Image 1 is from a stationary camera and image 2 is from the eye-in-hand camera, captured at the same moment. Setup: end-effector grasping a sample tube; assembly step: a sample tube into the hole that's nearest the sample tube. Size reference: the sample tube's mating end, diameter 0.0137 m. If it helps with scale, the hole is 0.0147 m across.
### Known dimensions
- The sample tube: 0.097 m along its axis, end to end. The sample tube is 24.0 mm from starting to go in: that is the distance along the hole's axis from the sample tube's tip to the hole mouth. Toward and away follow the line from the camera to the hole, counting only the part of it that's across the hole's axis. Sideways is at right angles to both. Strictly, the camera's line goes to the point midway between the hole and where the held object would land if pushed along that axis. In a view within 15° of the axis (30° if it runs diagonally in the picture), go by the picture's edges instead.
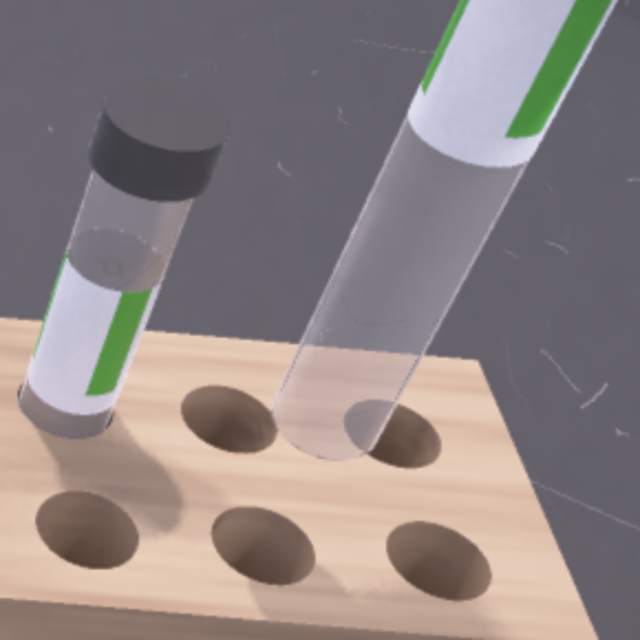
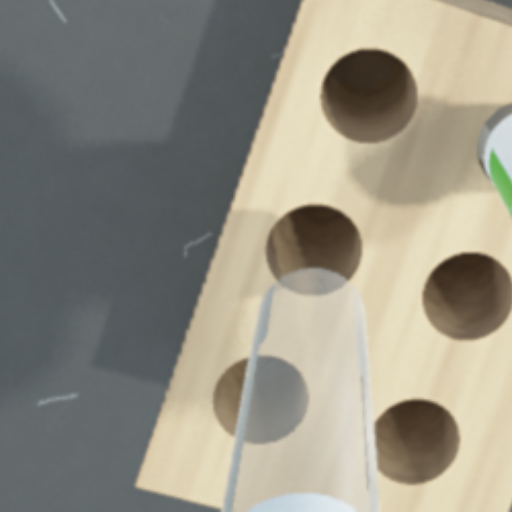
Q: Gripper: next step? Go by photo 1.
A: It's lined up and straight, so guide it straight in.
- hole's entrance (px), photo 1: (263, 544)
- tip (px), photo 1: (321, 426)
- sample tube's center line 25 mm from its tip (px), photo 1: (393, 283)
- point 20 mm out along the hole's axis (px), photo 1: (312, 448)
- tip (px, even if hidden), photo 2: (311, 316)
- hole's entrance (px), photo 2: (314, 250)
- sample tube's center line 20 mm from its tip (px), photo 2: (307, 396)
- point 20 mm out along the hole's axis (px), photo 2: (311, 305)
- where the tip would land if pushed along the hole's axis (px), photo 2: (315, 248)
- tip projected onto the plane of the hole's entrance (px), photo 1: (261, 544)
